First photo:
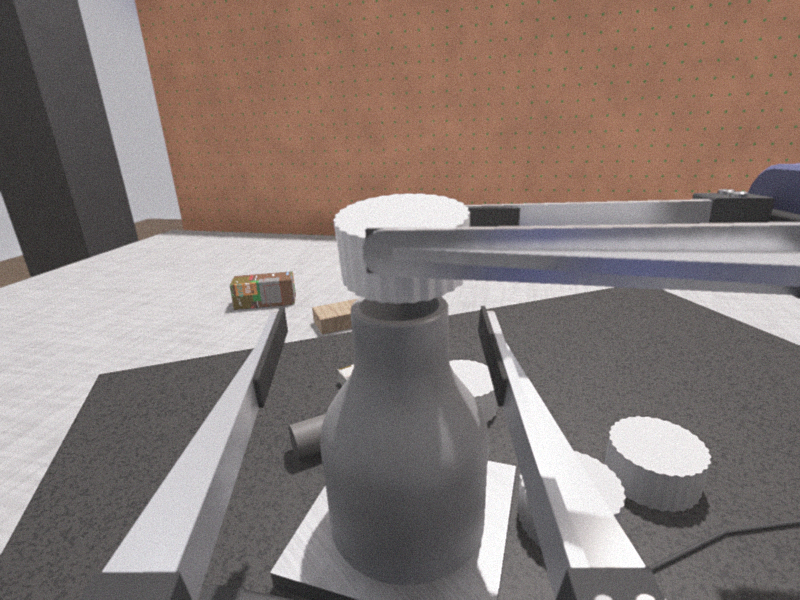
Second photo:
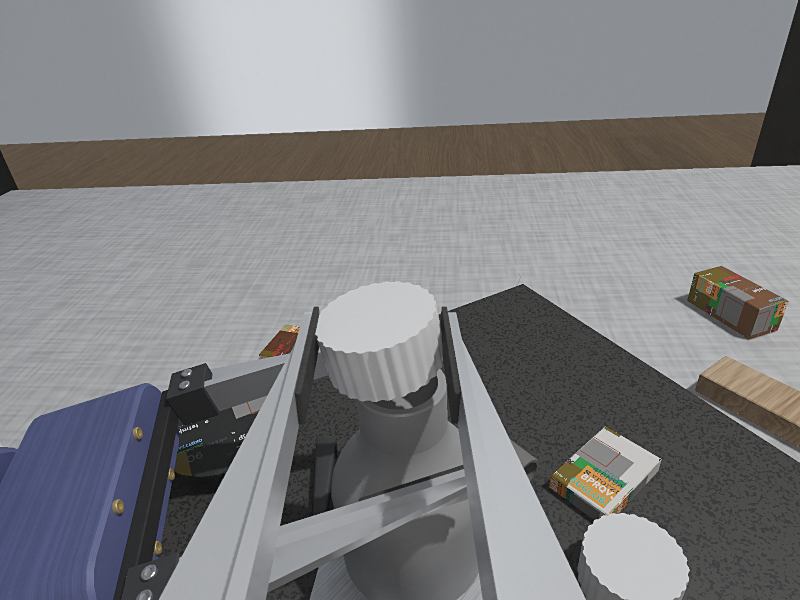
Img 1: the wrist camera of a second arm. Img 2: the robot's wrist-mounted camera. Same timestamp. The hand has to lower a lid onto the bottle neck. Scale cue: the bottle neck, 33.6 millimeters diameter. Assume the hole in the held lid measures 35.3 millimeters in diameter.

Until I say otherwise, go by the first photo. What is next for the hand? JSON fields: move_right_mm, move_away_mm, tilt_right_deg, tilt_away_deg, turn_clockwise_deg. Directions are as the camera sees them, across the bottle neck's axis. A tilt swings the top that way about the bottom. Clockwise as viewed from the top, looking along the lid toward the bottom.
{"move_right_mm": -2.2, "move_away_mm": 4.4, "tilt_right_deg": 1, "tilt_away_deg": 7, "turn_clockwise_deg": 0}

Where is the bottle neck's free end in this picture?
[399, 304]

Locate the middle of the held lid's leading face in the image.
[404, 272]

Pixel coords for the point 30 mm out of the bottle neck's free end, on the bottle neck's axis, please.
[395, 217]

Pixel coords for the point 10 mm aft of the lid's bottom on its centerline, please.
[403, 243]

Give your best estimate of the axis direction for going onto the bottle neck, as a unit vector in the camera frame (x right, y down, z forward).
[0.04, 0.93, 0.38]

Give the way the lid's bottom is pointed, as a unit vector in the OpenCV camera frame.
[0.06, 0.87, 0.49]

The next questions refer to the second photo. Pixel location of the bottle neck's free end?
[400, 382]

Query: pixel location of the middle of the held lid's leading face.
[386, 360]

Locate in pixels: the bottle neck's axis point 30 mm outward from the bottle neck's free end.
[394, 314]

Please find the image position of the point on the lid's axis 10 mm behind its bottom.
[380, 337]

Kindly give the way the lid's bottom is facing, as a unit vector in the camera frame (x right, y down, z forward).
[0.19, 0.83, 0.52]

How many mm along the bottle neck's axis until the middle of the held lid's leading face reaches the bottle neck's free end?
13.0 mm

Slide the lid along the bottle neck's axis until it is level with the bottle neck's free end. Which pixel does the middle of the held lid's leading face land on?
[389, 389]

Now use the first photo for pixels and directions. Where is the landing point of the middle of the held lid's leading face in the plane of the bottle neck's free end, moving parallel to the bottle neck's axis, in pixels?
[406, 309]
